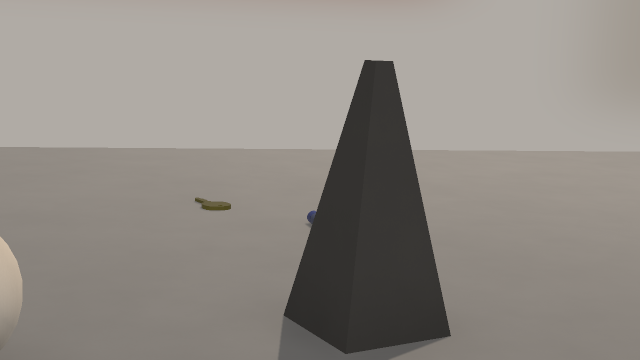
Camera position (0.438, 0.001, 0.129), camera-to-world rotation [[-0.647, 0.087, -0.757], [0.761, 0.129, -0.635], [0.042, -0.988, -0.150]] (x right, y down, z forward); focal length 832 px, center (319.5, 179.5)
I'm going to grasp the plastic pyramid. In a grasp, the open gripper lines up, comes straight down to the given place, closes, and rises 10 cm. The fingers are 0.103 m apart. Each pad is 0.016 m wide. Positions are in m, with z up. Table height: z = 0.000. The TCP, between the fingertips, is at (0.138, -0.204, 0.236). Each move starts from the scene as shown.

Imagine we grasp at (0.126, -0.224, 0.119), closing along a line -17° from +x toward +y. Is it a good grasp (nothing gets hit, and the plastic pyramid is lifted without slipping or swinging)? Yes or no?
Yes

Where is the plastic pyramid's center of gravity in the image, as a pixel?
(368, 250)

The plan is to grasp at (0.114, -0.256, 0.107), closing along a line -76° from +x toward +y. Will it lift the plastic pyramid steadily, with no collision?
No
